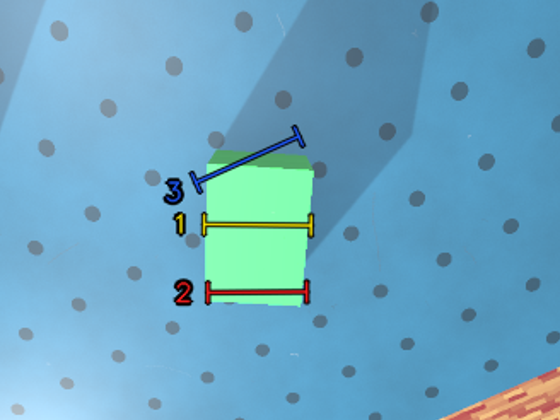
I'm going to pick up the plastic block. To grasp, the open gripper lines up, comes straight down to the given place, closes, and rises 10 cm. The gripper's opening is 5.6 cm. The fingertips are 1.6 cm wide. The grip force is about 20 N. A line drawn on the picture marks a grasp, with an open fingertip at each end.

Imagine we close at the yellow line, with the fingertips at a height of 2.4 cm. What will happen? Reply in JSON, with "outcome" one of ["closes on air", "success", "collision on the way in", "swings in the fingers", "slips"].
{"outcome": "success"}
